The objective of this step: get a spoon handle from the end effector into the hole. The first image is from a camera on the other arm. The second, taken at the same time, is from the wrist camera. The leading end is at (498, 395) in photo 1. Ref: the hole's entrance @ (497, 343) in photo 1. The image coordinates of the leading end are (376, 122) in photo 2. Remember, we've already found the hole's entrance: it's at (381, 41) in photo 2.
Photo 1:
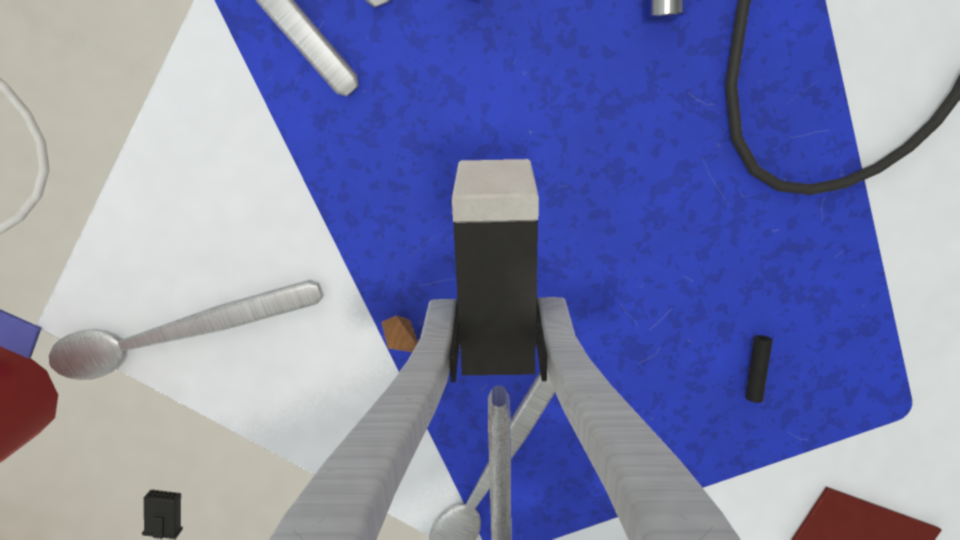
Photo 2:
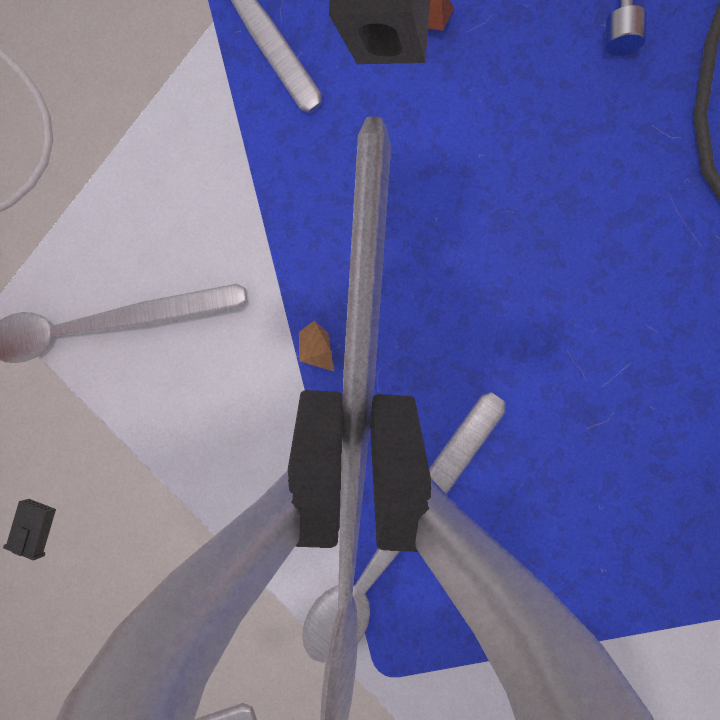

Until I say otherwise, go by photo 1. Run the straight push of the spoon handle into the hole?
Yes. It's lined up and straight, so slide it straight in.

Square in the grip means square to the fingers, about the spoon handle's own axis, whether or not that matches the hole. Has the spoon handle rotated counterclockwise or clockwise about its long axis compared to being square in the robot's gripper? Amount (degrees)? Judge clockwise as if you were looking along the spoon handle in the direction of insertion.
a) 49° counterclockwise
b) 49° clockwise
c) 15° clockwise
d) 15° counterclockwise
d

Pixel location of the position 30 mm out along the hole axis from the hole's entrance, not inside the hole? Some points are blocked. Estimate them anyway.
(499, 437)

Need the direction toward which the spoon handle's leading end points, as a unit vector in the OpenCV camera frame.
[-0.03, -0.89, -0.45]

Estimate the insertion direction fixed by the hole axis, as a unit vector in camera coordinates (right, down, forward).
[-0.03, -0.89, -0.45]

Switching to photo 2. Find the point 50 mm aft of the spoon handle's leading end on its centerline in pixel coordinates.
(361, 351)

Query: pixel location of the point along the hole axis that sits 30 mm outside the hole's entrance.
(371, 188)

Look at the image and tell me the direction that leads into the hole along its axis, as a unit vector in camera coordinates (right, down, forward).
[0.06, -0.99, -0.15]

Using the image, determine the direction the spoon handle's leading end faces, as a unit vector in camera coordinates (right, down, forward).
[0.06, -0.99, -0.15]

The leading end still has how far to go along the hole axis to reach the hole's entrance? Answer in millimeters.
16.2 mm

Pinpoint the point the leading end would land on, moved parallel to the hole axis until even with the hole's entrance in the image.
(381, 41)

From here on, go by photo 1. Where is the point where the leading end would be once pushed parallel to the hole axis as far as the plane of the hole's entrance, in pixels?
(497, 342)

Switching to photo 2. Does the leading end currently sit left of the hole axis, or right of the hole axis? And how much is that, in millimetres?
Right, 0.1 mm
